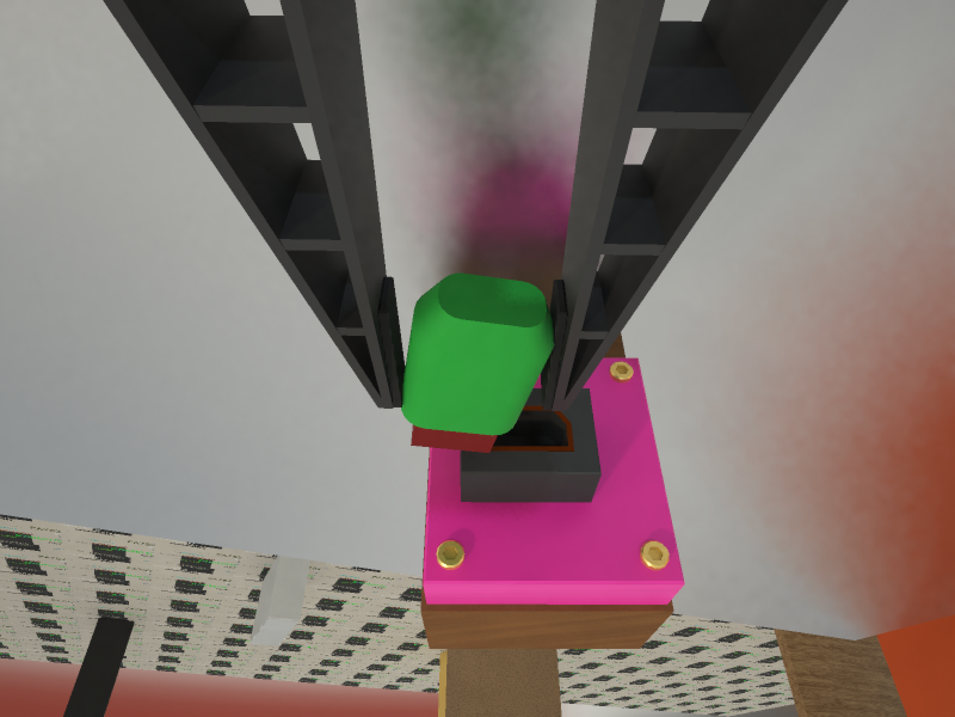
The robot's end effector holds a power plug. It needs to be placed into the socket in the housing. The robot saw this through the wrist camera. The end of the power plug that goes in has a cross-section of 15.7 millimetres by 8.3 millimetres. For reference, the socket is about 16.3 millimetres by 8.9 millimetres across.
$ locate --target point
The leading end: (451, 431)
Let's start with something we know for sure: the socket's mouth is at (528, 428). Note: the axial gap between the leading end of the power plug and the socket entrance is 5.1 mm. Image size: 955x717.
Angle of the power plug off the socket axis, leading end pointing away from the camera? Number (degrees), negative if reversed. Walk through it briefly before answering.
If it were straight, the power plug would be seen about 31° from end-on
It's seen about 28° from end-on
Its tail end leans 31 - 28 = 3° closer to the camera, so its leading end points farther from the camera
So: 3
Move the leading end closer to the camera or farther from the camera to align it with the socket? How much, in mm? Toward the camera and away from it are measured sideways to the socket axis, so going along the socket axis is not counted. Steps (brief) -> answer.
Leading end at (451, 431), socket at (528, 428)
Gap along the axis ≈ 5.1 mm
Pushed straight in, it lands at (451, 443)
Its miss has a component of 19.4 px closer to the camera
Scale that way ≈ 4.12 px/mm
Offset = 19.4 / 4.12 = 4.7 mm
So: Farther, 4.7 mm
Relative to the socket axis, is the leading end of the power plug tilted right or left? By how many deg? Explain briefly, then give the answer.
Leading end at (451, 431)
30 mm back along its center line: (477, 347)
If it were straight, that would be at (446, 335)
The difference has a component of 32.2 px right
At about 6.15 px/mm, that's 32.2 / 6.15 = 5.2 mm
Its tail end leans asin(5.2 / 30) = 10° that way, so its leading end points left
So: Left, 10°
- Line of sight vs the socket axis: 32°
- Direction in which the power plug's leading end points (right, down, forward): [-0.18, 0.55, 0.82]
